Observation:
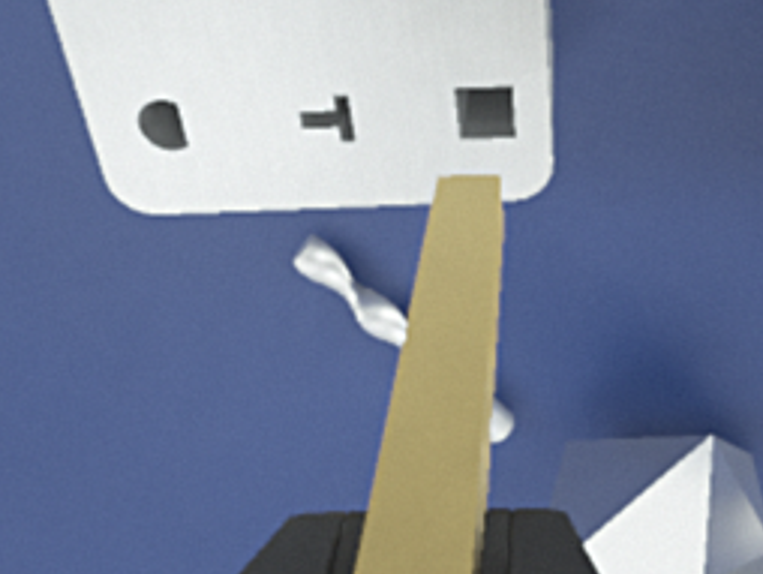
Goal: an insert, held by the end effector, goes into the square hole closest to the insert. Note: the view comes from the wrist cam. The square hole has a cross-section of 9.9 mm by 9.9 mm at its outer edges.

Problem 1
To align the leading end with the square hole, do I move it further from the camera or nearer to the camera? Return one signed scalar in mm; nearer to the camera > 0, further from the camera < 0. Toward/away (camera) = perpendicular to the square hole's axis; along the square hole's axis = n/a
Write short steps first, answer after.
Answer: Leading end at (470, 202), square hole at (485, 113)
Gap along the axis ≈ 29.5 mm
Pushed straight in, it lands at (485, 108)
Its miss has a component of 4.4 px nearer to the camera
Scale that way ≈ 5.3 px/mm
Offset = 4.4 / 5.3 = 0.8 mm
Final answer: -0.8

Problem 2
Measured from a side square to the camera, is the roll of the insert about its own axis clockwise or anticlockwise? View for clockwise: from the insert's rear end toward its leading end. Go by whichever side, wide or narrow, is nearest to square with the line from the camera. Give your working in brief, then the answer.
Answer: Across its leading end, its midline runs from (439, 202) to (501, 201)
Square to the camera, that would run from (439, 198) to (501, 205)
So it's rolled about 9° anticlockwise
Final answer: Anticlockwise

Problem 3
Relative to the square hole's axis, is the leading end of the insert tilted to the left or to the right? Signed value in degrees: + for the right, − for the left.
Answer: -1

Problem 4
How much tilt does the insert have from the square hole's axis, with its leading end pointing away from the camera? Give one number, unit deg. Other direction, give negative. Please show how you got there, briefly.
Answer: Leading end at (470, 202)
50 mm back along its center line: (435, 475)
If it were straight, that would be at (426, 495)
The difference has a component of 20.3 px nearer to the camera
At about 7.79 px/mm, that's 20.3 / 7.79 = 2.6 mm
Its rear end leans asin(2.6 / 50) = 3° that way, so its leading end points further from the camera
Final answer: 3

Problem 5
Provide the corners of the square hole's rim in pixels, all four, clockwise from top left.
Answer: (453, 87), (512, 85), (516, 138), (459, 140)

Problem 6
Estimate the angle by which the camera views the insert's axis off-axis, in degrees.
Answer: 29°

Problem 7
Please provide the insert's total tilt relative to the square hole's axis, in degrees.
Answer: 3°
